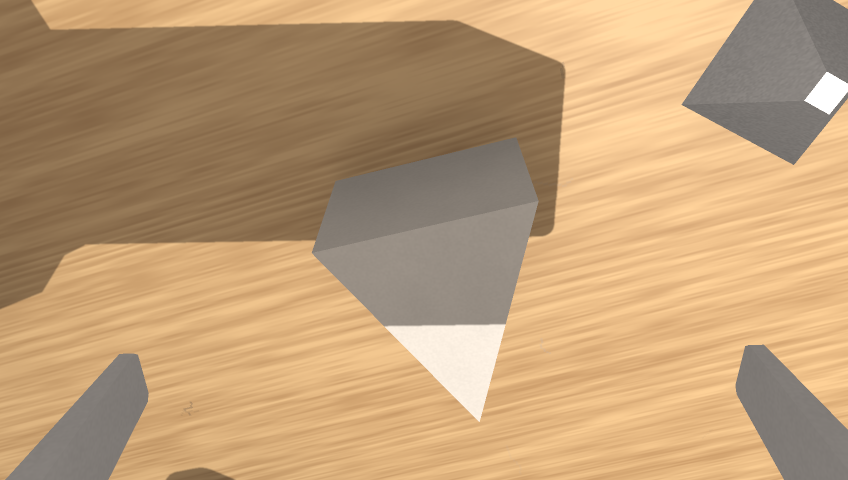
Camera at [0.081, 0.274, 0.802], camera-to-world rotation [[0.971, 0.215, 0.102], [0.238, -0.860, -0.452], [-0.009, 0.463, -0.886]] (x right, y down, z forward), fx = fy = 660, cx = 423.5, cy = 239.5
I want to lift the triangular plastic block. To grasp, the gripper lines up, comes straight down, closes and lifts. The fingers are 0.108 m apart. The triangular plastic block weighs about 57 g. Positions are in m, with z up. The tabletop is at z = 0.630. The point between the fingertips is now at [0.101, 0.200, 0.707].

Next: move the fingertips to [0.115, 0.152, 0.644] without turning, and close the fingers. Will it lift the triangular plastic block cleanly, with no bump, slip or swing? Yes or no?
Yes
